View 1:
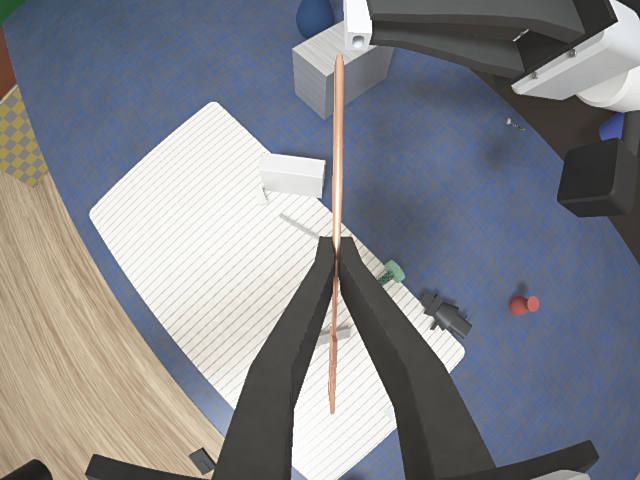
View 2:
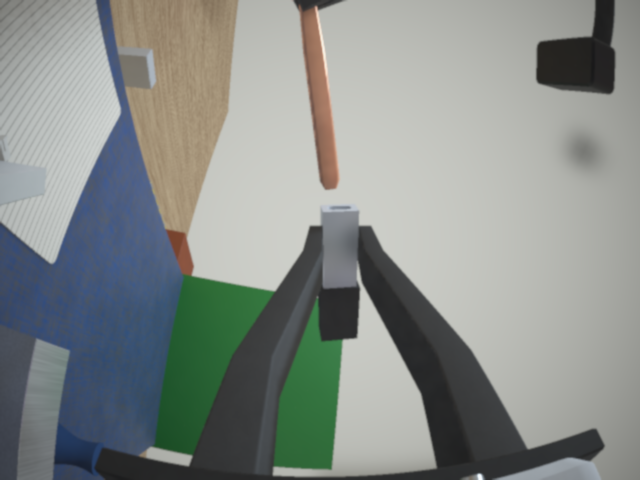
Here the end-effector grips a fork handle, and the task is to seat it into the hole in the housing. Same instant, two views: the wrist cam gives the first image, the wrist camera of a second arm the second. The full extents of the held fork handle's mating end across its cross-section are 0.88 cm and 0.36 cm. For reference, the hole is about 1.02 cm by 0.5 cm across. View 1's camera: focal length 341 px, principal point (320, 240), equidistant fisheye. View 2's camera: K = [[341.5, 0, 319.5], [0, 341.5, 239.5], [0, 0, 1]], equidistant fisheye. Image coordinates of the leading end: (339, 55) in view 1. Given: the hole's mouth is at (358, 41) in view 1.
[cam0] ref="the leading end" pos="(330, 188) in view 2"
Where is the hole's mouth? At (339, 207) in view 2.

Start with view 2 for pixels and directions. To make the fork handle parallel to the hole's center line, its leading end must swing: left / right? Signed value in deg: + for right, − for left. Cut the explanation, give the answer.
-6
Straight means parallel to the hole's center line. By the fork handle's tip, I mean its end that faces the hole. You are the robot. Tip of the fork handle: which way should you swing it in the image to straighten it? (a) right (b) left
b
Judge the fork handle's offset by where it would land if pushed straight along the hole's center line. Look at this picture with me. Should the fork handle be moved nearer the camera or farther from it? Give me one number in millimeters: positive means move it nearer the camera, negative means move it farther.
+7.5 mm
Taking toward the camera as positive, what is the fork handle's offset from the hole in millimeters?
-7.5 mm
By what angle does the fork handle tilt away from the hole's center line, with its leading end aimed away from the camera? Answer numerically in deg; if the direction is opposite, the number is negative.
0
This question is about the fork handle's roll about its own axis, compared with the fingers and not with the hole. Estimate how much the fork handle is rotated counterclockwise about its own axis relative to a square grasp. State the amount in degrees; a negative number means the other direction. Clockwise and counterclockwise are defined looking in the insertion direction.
-2
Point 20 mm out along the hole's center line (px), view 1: (359, 82)
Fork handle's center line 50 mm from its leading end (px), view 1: (337, 170)
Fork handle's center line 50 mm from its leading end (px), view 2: (316, 74)
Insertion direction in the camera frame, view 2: [0.01, 0.92, 0.39]
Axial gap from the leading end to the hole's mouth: 6.2 mm
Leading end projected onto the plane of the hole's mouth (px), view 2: (330, 202)
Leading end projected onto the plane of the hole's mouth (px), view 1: (338, 43)
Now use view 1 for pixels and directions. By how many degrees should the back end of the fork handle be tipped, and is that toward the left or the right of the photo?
2°, toward the right.
